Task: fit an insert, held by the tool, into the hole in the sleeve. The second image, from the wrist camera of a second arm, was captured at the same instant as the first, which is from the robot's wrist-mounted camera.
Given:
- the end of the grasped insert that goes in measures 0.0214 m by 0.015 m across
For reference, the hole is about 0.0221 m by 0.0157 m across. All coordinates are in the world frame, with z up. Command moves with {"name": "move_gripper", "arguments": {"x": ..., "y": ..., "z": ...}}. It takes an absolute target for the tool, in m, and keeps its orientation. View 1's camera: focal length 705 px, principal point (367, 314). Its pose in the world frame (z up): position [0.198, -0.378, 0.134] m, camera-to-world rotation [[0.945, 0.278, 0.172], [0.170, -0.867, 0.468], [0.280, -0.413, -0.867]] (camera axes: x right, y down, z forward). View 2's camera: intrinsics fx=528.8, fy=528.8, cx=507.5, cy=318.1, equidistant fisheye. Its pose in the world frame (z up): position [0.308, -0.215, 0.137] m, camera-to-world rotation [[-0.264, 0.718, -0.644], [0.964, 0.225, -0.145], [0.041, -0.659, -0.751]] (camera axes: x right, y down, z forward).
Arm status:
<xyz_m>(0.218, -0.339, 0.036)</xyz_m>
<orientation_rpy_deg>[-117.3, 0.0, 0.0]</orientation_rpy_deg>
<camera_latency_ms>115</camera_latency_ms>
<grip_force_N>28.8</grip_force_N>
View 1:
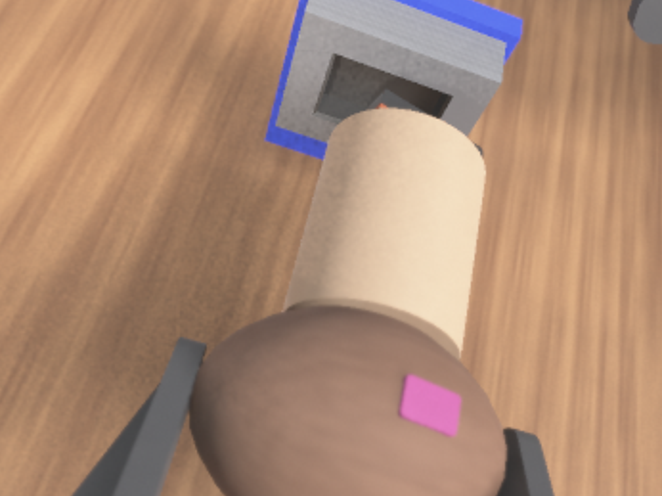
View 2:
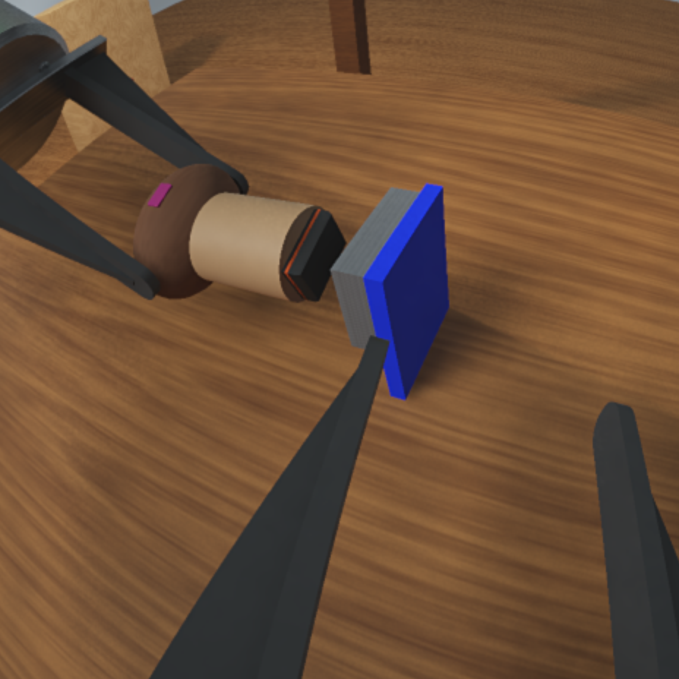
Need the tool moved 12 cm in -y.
{"name": "move_gripper", "arguments": {"x": 0.218, "y": -0.459, "z": 0.036}}

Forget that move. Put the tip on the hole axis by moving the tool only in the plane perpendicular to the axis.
{"name": "move_gripper", "arguments": {"x": 0.212, "y": -0.339, "z": 0.030}}
